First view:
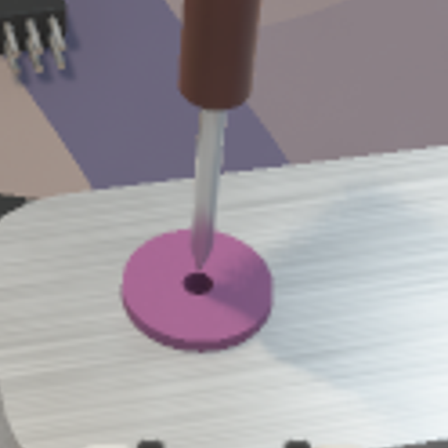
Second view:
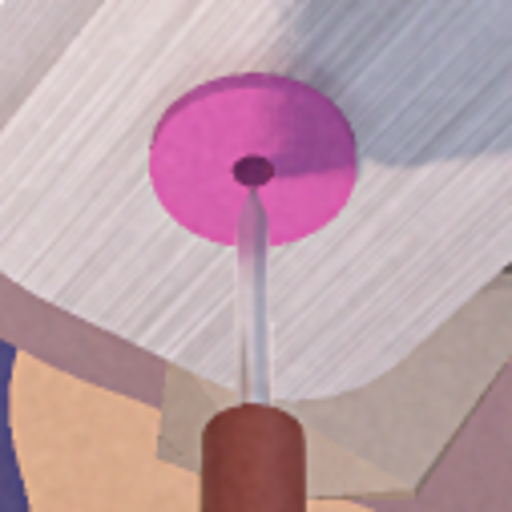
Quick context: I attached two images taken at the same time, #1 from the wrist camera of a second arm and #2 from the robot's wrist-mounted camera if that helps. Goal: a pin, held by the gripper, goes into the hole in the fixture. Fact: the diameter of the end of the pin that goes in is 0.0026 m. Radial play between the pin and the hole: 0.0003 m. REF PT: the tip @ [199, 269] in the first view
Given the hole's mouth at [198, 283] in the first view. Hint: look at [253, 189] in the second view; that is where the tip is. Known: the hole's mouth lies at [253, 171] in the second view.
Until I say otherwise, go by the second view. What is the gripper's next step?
It's lined up and straight, so guide it straight in.

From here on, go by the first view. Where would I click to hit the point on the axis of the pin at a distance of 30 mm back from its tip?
[218, 50]

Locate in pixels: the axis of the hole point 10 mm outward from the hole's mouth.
[203, 216]

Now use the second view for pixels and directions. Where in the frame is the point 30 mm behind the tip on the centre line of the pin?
[253, 486]

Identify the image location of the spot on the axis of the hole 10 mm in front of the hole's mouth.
[253, 261]

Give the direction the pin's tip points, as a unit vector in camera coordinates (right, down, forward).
[0.00, -0.79, 0.61]

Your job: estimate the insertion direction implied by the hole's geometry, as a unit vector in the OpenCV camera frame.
[0.00, -0.79, 0.61]

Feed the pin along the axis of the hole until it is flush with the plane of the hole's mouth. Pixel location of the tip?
[253, 170]

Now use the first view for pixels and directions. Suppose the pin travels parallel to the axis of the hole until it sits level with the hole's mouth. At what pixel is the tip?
[198, 283]
